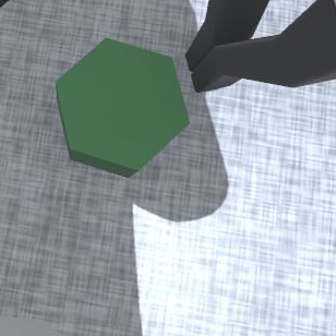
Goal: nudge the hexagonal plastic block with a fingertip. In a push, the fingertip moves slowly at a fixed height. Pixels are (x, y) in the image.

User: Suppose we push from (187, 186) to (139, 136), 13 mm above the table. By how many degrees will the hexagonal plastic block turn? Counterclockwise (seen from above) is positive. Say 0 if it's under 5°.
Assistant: 0
